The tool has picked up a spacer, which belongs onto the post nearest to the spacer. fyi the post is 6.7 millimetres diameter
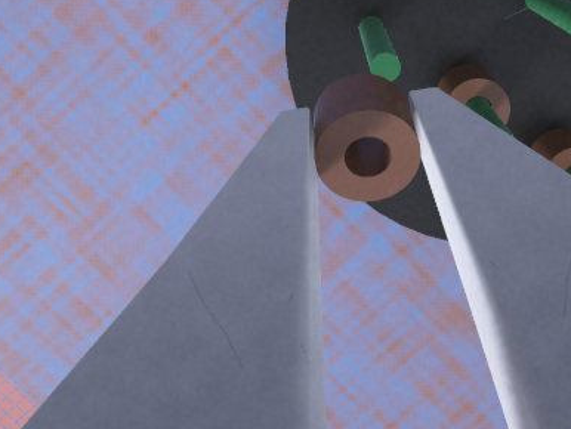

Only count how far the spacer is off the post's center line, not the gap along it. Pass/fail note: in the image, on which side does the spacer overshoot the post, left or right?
Left
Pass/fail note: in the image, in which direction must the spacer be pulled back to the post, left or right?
Right
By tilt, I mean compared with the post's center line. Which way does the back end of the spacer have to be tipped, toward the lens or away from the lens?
Toward the lens
